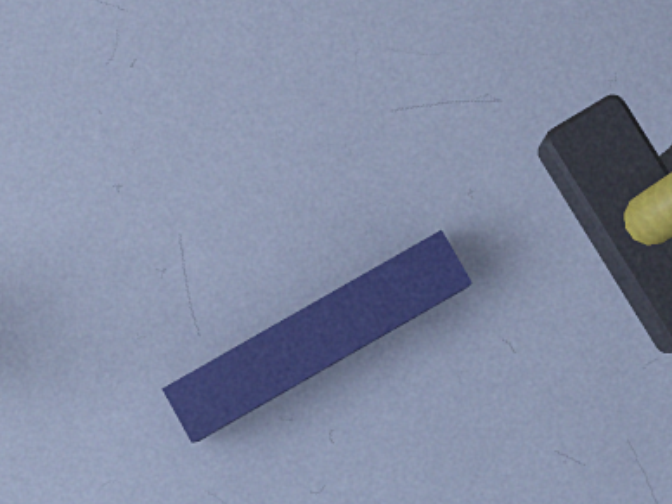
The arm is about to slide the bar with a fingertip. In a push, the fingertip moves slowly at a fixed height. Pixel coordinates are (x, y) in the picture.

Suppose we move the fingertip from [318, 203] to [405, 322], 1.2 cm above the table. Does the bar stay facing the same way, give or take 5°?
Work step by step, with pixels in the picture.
In the picture, it goes mostly down.
The center of mass is at [318, 336].
The push's line passes right of the center of mass.
Pushing down, right of the center of mass, turns it clockwise.
Answer: No
